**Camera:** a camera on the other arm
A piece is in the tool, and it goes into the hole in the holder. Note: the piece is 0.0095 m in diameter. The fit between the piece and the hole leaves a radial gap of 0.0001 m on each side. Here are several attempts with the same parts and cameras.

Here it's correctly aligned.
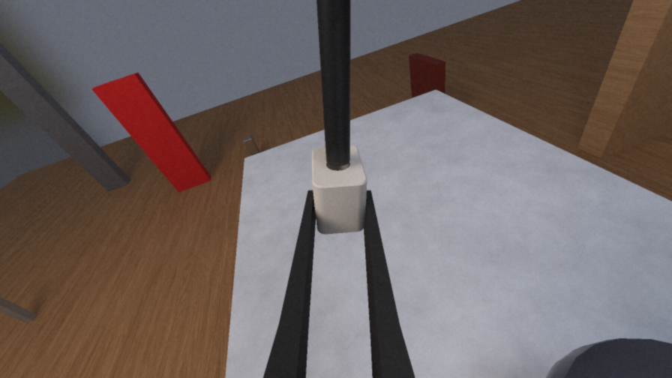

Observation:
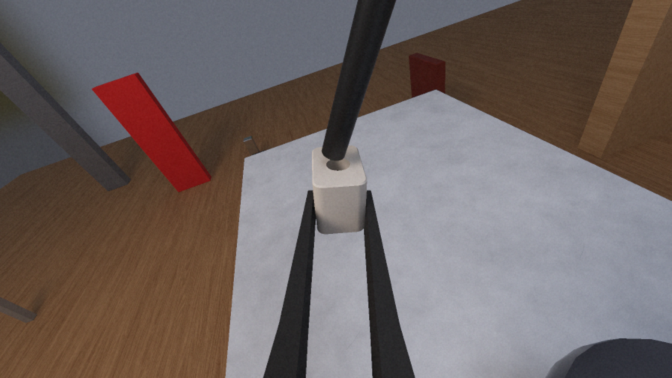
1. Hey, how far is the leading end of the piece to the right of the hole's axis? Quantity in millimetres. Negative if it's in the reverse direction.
-2
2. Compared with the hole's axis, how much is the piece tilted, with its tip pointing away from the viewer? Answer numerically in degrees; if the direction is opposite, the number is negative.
+9
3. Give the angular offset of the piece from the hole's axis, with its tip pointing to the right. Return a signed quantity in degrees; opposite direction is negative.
-15

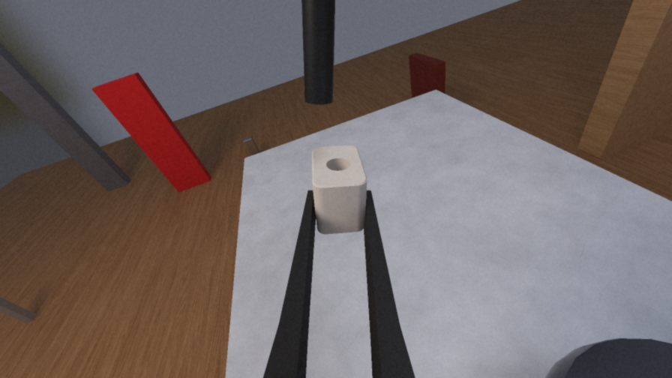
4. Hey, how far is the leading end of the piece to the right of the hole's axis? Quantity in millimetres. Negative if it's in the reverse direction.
-6
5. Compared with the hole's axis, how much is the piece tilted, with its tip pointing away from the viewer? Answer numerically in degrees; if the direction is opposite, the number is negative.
-5
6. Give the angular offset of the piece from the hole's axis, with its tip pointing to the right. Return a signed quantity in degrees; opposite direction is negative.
-4

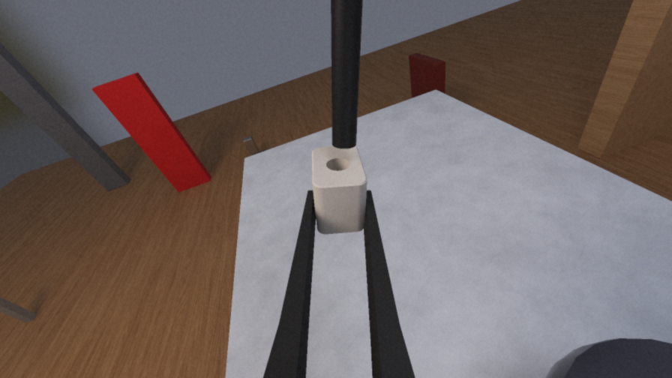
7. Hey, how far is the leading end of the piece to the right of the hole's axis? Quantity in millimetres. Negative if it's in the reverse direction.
+2
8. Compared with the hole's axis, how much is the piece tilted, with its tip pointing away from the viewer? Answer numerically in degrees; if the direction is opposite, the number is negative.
-5
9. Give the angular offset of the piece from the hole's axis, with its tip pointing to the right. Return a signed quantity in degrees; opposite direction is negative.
-2

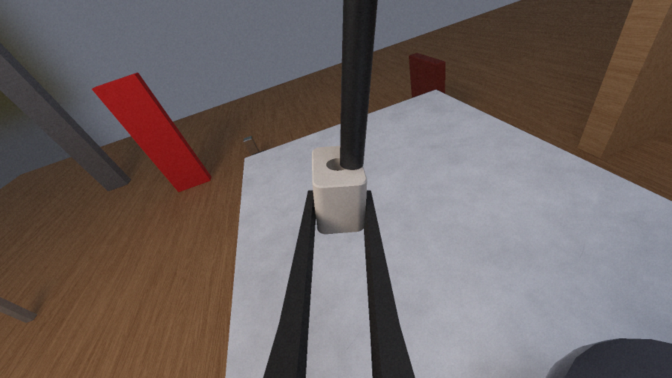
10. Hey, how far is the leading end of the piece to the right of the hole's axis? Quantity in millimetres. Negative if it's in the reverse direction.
+5
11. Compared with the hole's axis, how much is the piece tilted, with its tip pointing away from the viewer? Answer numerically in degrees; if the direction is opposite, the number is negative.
0
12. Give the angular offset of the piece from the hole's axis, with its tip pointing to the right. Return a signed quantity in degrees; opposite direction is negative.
-2

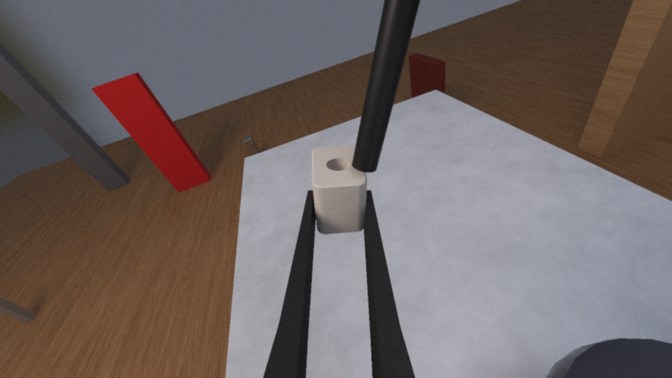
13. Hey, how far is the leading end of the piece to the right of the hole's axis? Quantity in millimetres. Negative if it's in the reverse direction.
+10
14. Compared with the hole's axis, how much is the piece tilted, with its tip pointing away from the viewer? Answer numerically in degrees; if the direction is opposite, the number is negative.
-6
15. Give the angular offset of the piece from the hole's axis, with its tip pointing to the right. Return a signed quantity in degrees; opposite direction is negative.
-10

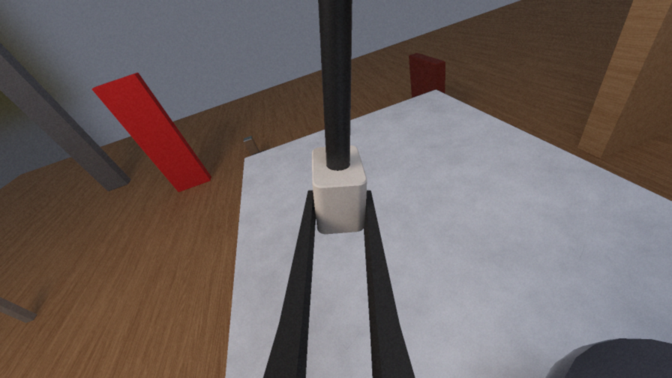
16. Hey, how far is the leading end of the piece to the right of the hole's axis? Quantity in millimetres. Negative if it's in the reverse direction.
0
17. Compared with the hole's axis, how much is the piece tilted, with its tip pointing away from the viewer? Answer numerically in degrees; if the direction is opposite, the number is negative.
0
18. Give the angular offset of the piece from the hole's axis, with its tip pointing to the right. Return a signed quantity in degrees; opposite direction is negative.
0

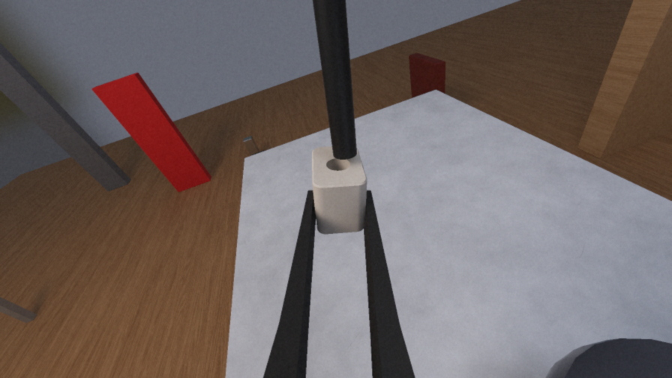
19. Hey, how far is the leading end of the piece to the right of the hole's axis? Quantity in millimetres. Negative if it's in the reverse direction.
+3
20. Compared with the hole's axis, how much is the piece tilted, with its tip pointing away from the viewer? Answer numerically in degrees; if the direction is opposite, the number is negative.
-3
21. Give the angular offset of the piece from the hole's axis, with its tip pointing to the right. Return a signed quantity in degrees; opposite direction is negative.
+5
